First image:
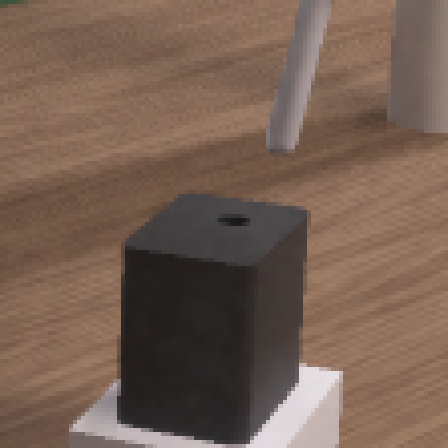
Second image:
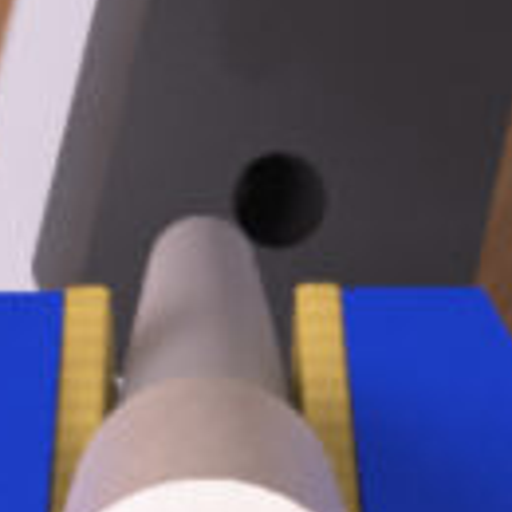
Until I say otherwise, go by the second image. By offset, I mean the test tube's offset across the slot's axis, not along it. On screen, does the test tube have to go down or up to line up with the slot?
Up
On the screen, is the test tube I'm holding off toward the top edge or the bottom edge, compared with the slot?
bottom
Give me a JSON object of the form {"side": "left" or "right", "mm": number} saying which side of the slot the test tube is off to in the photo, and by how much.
{"side": "left", "mm": 11.1}
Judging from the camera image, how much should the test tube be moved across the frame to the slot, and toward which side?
11.1 mm toward the right
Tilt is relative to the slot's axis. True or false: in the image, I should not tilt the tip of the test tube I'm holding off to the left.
False
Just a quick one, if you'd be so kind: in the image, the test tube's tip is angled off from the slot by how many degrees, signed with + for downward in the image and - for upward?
-2°
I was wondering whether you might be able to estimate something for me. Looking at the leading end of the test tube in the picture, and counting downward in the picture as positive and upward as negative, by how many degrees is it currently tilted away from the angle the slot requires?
-2°
